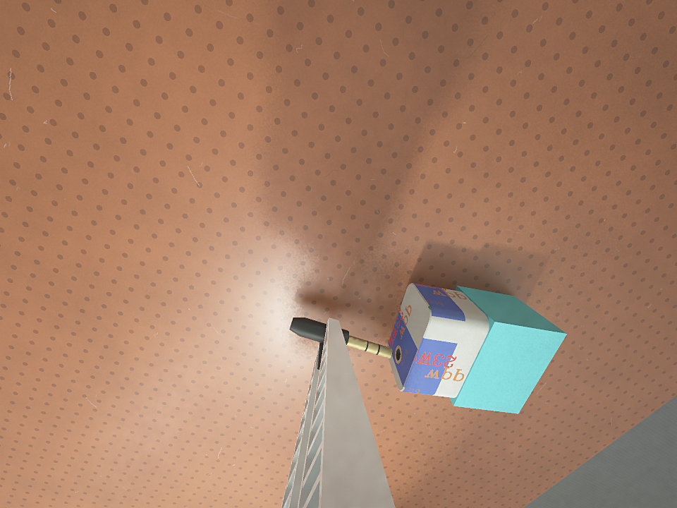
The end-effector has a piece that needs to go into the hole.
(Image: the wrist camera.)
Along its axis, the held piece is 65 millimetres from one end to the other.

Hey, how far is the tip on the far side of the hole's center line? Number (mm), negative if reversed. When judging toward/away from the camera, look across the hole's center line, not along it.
0.2

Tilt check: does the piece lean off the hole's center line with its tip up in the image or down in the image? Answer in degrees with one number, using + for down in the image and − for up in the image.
7.9
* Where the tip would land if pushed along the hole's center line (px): (398, 354)
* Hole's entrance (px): (398, 354)
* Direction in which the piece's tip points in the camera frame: [0.95, 0.31, 0.09]
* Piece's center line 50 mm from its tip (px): (314, 330)
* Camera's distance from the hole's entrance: 17.5 cm
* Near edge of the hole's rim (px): (400, 354)
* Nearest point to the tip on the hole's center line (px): (391, 353)
